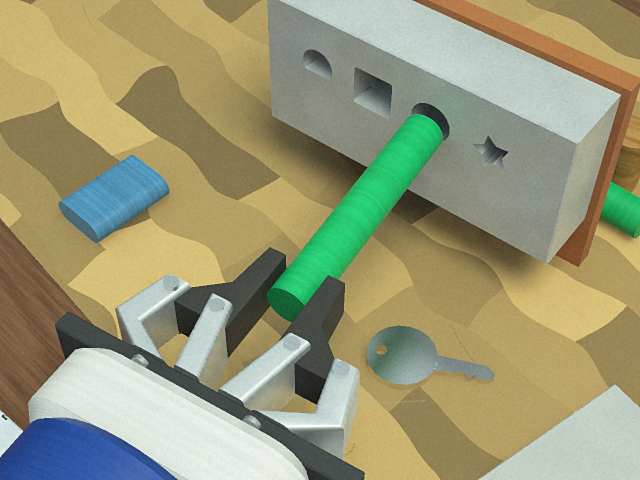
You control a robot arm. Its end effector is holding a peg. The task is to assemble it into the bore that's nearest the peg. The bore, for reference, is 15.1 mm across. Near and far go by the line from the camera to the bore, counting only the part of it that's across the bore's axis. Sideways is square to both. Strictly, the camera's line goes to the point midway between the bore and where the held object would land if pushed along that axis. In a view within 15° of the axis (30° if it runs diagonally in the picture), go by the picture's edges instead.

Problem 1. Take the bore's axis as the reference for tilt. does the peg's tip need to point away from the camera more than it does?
no
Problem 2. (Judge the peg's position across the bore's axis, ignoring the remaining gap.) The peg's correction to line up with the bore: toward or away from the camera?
Toward
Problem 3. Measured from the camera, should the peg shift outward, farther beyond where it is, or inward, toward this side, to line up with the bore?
Inward
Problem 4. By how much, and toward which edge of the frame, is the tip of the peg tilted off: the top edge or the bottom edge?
6° toward the top edge
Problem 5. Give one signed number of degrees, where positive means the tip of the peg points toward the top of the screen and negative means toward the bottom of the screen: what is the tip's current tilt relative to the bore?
6
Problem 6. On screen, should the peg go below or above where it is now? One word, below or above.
above
